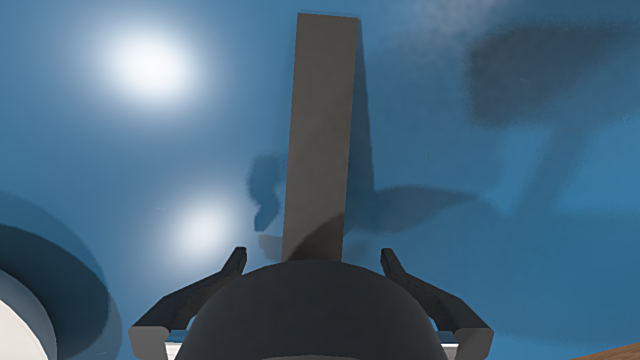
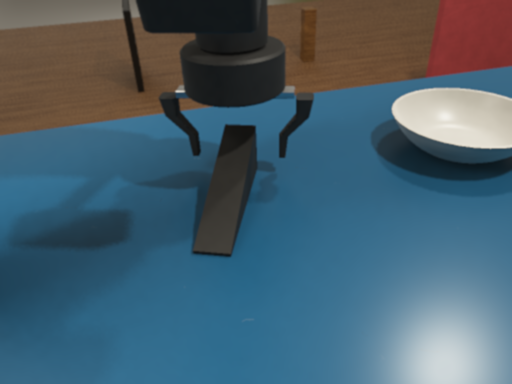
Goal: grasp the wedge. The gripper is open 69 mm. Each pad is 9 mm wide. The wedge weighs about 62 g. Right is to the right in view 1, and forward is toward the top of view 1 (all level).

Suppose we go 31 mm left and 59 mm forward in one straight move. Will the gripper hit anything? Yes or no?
Yes
